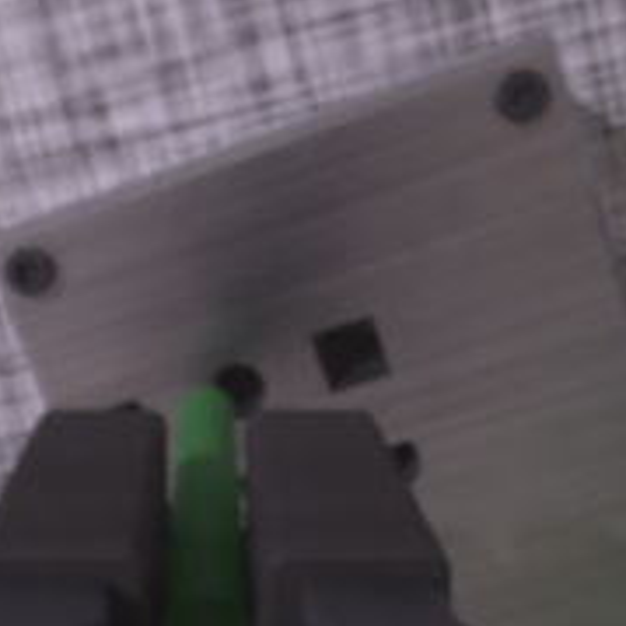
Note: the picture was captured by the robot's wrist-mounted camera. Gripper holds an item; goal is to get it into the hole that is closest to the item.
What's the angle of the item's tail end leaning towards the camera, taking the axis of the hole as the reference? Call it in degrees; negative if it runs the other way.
+1
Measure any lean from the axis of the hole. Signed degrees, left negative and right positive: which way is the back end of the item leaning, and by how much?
+5°
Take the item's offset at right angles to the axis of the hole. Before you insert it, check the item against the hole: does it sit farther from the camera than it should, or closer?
Farther
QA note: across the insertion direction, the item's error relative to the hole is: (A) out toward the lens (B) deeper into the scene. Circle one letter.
B
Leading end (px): (206, 413)
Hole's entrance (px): (238, 391)
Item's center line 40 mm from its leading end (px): (206, 609)
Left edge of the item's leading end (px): (179, 407)
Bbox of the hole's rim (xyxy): [209, 364, 267, 419]
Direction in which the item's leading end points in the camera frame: [0.00, -0.16, 0.99]
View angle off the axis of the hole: 19°
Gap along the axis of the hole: 6.7 mm
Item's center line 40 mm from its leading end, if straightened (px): (153, 609)
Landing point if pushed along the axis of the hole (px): (211, 394)
